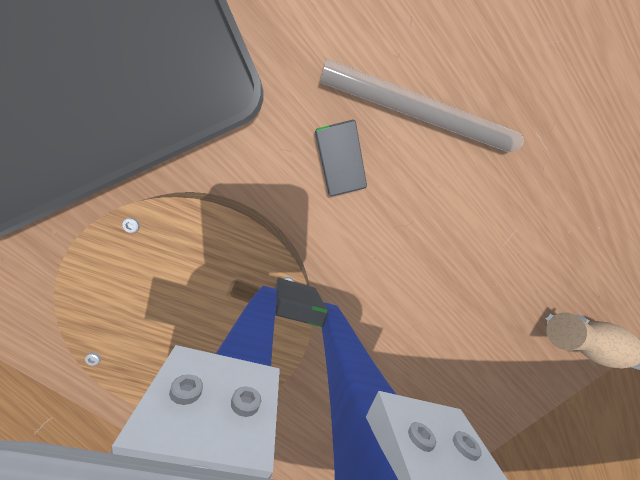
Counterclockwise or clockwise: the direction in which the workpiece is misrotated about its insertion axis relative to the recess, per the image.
counterclockwise

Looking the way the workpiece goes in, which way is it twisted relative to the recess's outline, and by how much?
Counterclockwise, 5°

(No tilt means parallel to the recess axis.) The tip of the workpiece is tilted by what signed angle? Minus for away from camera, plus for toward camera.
-11°

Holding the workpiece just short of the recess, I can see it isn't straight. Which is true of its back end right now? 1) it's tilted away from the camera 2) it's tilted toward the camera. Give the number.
2

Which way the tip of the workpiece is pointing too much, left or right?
It points too much to the left.

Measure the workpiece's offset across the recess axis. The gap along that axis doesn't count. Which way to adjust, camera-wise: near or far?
Far.

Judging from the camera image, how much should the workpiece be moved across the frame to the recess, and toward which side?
17 mm toward the left

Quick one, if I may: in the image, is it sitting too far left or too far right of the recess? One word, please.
right

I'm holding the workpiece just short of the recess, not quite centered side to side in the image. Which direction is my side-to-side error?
Rightward.
